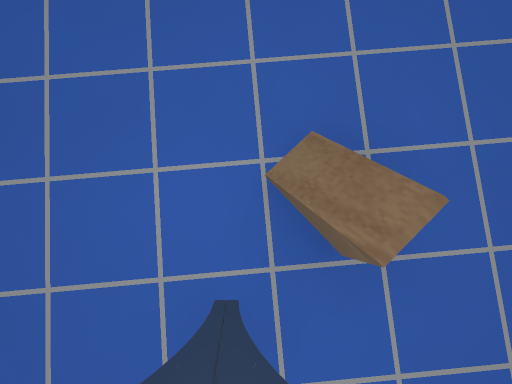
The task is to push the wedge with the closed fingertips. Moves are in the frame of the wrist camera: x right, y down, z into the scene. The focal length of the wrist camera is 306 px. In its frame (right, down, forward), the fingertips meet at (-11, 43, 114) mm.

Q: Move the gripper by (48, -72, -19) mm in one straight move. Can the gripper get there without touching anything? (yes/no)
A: yes

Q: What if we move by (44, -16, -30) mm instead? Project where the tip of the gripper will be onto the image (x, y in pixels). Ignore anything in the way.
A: (376, 290)
